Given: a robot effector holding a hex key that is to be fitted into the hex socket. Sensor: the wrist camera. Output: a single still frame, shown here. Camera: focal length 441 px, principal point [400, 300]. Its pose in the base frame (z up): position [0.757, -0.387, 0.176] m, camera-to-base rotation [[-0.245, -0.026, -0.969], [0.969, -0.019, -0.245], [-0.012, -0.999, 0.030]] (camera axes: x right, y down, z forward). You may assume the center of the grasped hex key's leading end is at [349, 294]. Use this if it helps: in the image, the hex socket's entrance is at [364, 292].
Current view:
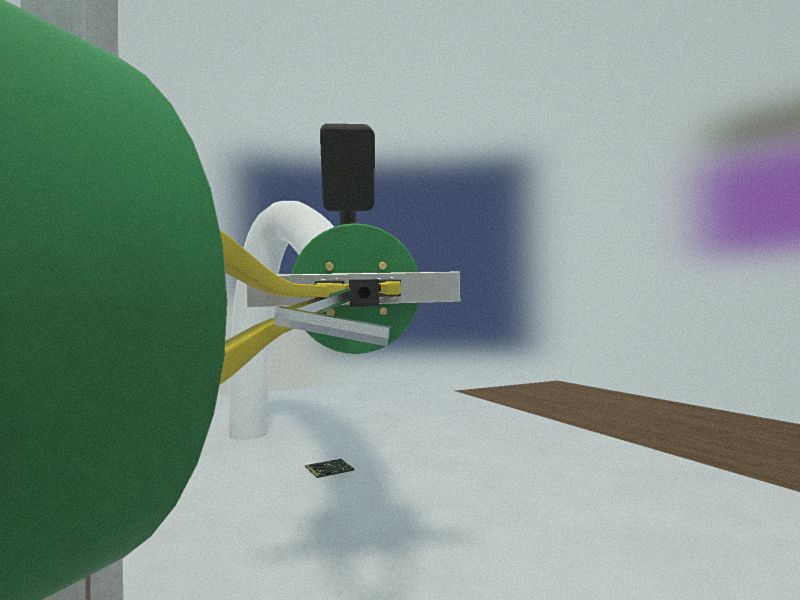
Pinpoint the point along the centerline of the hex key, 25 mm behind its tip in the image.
[335, 299]

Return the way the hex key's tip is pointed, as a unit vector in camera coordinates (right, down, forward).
[0.09, -0.09, 0.99]

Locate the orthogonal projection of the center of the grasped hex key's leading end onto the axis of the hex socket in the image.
[364, 292]

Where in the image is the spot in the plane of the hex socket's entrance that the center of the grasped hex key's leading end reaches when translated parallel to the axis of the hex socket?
[349, 294]

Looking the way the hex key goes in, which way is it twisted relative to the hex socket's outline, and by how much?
Clockwise, 11.3°

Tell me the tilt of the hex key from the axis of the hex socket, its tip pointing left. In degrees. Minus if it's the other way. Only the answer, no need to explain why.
-9.2

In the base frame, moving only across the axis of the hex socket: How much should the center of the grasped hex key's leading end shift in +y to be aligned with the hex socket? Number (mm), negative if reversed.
6.2

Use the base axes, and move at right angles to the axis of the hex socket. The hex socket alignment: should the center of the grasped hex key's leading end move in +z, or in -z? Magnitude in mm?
0.5 mm +z

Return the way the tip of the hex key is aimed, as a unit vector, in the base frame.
[-0.98, -0.15, 0.12]

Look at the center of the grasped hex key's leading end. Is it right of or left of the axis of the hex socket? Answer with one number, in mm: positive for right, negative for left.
-6.5

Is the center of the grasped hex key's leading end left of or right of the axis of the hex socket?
Left

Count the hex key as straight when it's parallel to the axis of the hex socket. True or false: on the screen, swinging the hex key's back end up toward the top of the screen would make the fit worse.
False

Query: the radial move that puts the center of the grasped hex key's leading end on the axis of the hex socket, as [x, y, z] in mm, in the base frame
[-2.0, 6.2, 0.5]

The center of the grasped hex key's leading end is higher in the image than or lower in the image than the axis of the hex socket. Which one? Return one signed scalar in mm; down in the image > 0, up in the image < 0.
0.6

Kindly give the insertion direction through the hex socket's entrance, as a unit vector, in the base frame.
[-0.95, -0.31, 0.05]
